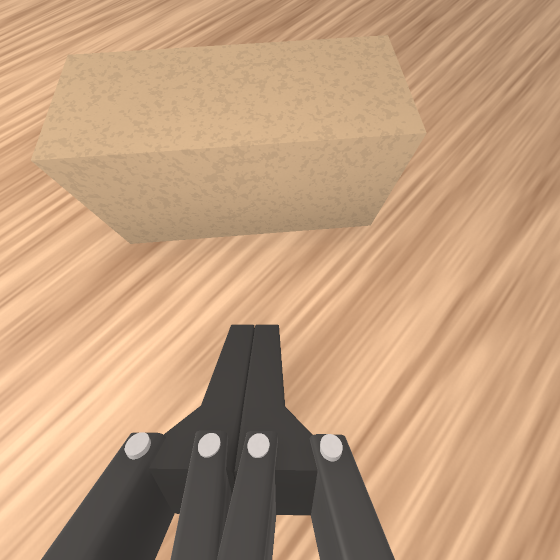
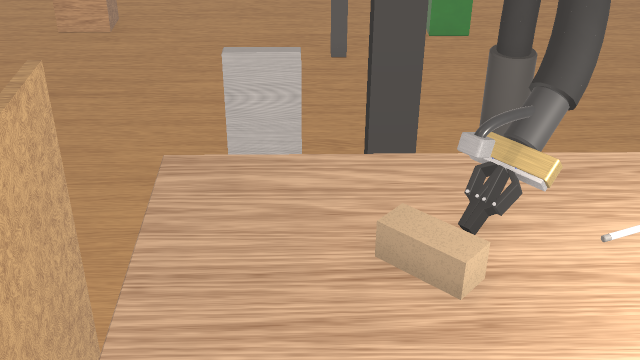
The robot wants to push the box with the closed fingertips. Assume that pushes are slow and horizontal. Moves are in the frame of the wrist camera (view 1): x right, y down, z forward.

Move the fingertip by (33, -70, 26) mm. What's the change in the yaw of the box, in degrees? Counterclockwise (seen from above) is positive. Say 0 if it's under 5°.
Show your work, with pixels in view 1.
The push goes from (256, 348) to (329, 190).
In view 1, it goes mostly up.
The center of mass is at (242, 153). Projected to the push's height, it's at (247, 179).
The push's line passes right of the center of mass.
Pushing up, right of the center of mass, turns it counterclockwise.
Answer: 20
